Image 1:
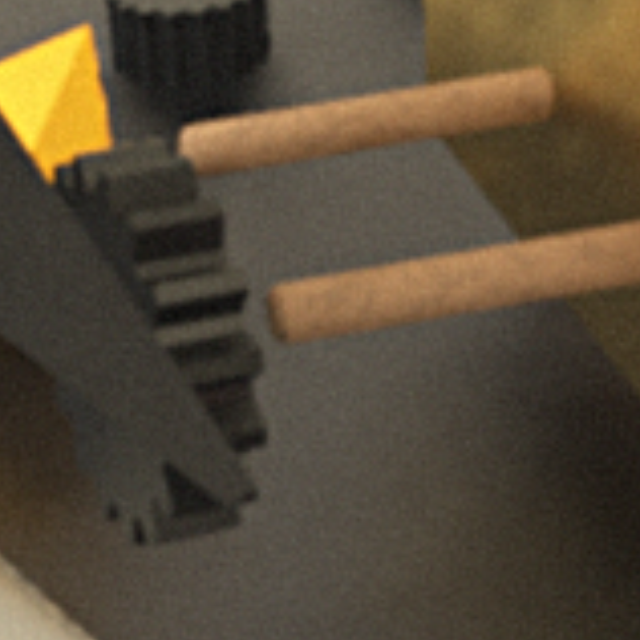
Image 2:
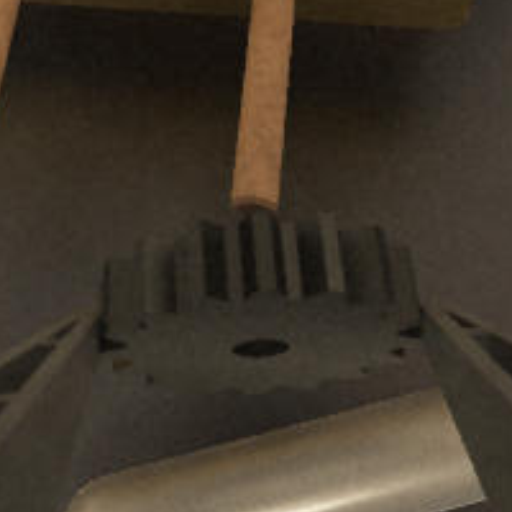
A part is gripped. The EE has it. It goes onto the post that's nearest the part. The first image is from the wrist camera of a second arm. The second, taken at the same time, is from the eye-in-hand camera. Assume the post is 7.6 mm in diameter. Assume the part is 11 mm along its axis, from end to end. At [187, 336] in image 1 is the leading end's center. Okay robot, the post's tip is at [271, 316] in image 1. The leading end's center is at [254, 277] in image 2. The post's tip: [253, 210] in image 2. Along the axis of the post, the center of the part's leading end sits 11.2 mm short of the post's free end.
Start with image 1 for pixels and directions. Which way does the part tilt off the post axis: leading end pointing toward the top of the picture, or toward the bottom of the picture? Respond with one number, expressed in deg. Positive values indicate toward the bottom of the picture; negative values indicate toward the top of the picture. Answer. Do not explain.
-1

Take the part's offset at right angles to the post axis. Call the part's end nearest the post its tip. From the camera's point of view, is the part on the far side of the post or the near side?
The near side

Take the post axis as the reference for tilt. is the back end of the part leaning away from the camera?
no

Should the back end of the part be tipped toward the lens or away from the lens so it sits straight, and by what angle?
Away from the lens, 11°
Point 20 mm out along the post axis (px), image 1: [116, 344]
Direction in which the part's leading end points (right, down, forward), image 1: [0.94, -0.19, 0.28]
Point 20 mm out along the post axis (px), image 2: [242, 332]
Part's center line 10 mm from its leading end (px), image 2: [259, 340]
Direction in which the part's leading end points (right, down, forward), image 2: [-0.03, -0.82, 0.58]
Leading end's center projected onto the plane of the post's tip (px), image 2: [260, 210]
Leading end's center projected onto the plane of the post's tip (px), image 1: [274, 321]

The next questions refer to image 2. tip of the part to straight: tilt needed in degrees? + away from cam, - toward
-5°

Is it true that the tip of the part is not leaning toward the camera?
Yes

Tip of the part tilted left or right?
Left
